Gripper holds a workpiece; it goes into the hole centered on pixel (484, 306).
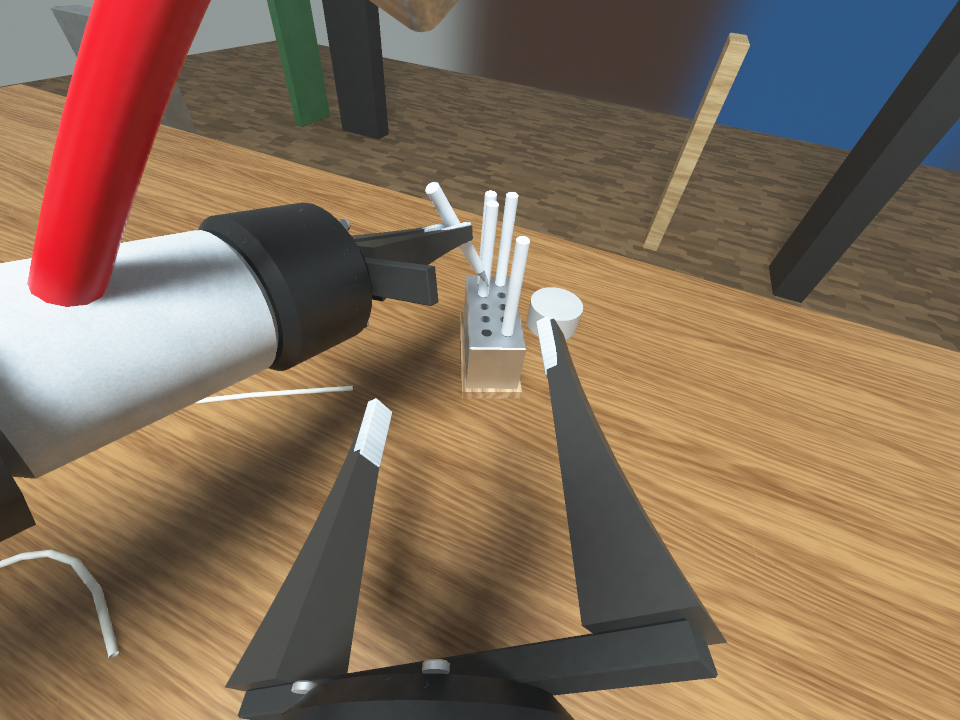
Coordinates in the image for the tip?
(490,287)
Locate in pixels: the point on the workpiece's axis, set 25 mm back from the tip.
(479,268)
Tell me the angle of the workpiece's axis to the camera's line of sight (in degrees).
42
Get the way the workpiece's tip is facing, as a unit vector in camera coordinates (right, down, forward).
[0.36, 0.43, 0.83]
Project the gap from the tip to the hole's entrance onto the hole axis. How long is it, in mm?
11.5 mm
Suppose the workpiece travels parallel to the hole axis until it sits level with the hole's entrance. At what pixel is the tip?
(488,299)
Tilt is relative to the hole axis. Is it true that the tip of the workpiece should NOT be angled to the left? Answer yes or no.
no
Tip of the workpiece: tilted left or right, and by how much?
Right by 24°
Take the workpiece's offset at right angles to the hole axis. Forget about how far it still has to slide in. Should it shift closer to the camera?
Yes
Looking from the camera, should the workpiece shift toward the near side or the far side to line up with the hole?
Near side
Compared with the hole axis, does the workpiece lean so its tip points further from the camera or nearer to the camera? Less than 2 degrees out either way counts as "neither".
Further
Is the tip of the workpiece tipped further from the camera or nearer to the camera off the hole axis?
Further
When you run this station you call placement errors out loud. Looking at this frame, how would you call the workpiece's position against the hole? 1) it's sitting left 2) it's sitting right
2
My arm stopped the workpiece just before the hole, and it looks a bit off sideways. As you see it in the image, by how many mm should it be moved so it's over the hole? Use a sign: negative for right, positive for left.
+3.0 mm
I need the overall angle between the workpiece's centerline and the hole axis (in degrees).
30
